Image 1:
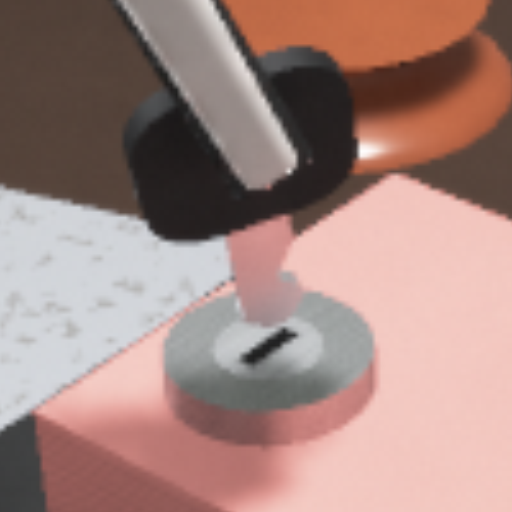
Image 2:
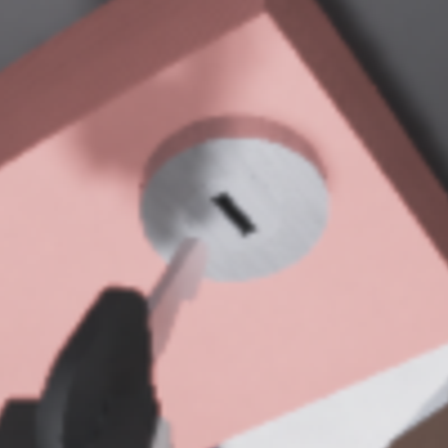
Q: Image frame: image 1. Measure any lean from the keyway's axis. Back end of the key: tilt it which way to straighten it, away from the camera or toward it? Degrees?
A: Away from the camera, 22°
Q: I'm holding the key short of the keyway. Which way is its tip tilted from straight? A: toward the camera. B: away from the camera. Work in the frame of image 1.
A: B
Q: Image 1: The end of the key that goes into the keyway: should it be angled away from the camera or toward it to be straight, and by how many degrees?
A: Toward the camera, 22°
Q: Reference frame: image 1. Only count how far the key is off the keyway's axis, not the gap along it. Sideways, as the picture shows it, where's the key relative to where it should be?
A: Too far right
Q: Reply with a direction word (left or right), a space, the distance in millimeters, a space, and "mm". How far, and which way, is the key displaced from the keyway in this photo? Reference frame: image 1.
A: right 1.1 mm
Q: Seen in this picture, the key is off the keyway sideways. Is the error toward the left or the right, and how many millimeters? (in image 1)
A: Toward the right, 1.1 mm
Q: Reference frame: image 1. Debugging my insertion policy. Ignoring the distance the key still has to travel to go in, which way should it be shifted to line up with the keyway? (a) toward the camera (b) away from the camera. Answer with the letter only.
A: b
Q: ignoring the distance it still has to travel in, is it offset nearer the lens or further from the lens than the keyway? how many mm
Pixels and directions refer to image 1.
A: nearer the lens, 4.9 mm
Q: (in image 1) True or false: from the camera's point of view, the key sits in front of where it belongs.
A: True
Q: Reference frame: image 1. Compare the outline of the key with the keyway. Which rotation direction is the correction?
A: Counterclockwise
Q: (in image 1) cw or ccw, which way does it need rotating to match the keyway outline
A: ccw
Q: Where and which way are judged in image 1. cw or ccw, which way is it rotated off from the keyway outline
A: cw
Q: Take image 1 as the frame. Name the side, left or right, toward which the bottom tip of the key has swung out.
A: right
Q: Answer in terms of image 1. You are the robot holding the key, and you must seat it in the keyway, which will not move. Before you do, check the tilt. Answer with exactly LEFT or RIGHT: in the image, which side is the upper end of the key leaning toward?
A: LEFT
